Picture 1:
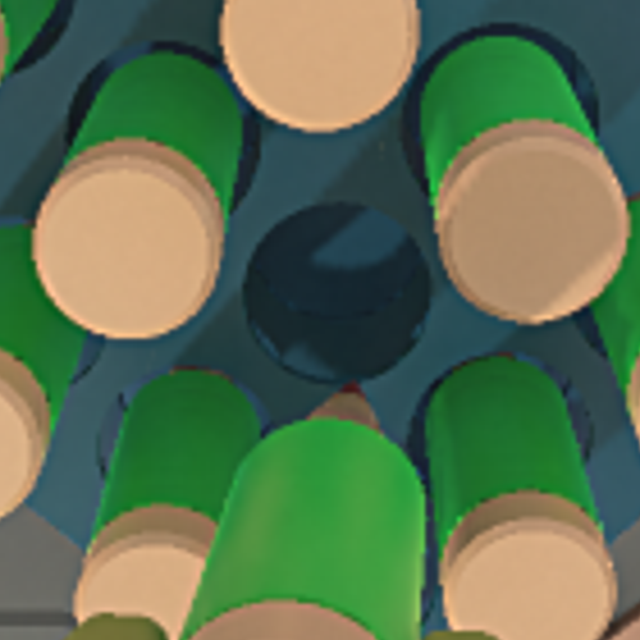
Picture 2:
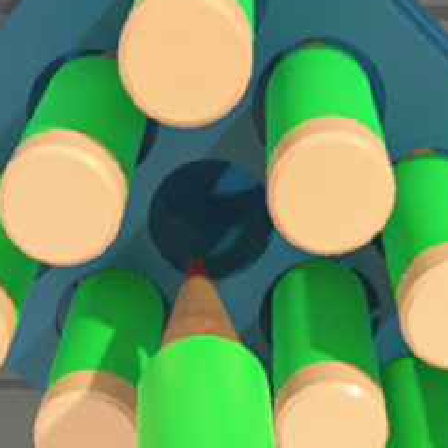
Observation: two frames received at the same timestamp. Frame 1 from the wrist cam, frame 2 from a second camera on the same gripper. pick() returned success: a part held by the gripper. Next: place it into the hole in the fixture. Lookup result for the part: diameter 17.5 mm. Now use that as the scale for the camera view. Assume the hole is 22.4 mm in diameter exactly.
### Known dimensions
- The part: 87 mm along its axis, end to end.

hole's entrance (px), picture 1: [337, 296]
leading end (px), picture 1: [352, 390]
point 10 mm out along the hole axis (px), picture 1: [337, 323]
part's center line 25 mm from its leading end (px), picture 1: [336, 466]
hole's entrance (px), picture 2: [211, 221]
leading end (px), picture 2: [196, 264]
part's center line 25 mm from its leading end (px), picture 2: [200, 344]
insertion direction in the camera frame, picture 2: [0.04, -0.56, 0.82]
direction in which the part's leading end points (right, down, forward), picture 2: [-0.03, -0.62, 0.78]
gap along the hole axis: 25 mm
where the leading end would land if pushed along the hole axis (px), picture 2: [202, 208]
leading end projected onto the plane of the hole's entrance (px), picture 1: [350, 314]
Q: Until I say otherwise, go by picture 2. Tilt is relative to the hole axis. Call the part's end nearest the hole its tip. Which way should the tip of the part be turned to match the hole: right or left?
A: Right
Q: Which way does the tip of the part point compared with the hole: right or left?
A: Left
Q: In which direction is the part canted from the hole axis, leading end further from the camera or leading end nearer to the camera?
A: nearer
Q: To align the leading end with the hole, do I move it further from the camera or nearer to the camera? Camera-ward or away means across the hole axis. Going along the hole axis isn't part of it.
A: further
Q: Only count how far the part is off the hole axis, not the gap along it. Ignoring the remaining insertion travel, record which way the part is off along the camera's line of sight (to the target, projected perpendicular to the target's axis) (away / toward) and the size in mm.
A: Toward, 2 mm
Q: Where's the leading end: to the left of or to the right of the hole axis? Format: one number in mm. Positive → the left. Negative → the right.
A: 2
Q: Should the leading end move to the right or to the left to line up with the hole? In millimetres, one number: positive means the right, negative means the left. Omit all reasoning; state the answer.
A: 2
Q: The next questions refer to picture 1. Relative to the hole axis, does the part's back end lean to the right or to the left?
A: left
